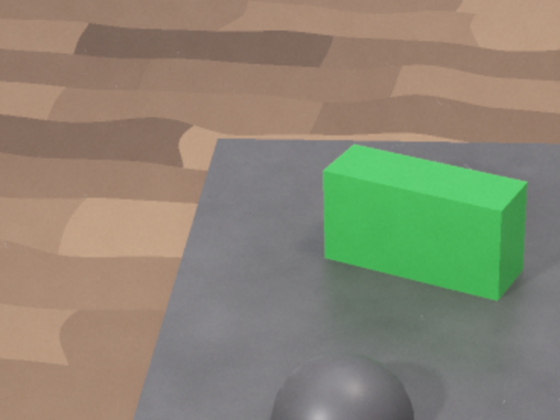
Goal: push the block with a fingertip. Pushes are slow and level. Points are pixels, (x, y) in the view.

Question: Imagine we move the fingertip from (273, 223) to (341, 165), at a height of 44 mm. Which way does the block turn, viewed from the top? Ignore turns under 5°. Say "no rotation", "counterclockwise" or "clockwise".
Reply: clockwise
